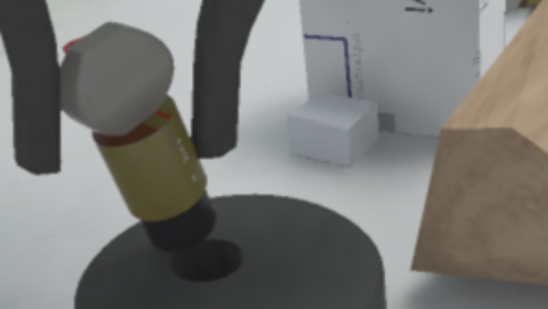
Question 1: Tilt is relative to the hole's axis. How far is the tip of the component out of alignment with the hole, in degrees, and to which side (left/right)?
12 degrees, right
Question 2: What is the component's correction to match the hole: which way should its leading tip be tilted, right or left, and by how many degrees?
Left, 12 degrees
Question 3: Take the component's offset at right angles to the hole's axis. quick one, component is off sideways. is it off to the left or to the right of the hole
to the left
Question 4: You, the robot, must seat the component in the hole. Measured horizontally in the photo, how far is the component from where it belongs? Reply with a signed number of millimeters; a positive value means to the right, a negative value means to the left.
-3.5 mm
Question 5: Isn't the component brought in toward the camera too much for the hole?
No
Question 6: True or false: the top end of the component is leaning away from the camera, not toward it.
False
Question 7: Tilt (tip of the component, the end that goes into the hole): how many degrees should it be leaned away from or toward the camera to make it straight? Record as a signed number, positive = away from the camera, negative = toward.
-6°
